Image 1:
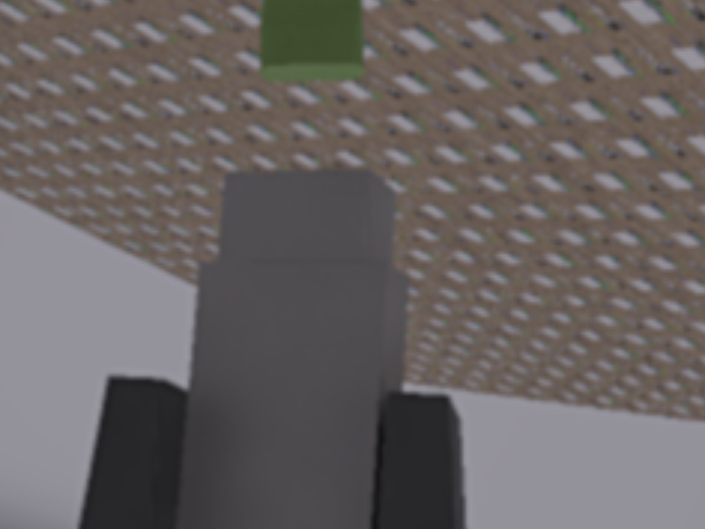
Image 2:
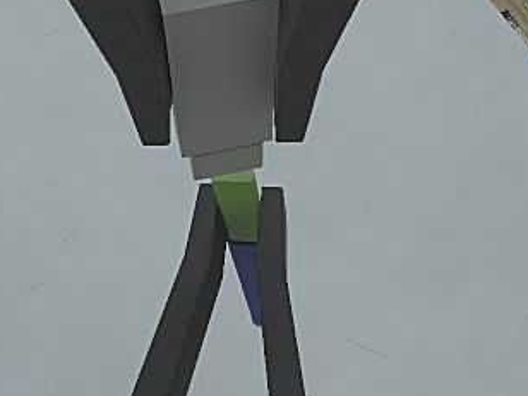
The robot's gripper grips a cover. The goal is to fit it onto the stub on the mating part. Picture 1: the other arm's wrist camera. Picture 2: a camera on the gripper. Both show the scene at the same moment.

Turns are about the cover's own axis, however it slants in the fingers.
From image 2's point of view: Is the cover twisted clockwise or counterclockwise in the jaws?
Counterclockwise

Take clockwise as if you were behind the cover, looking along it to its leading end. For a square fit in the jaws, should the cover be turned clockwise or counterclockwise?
Clockwise

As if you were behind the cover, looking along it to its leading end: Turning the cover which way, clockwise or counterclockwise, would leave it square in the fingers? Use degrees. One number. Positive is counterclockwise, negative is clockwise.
-11.5

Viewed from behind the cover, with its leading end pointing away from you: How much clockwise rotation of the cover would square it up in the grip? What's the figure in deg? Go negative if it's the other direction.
11.5
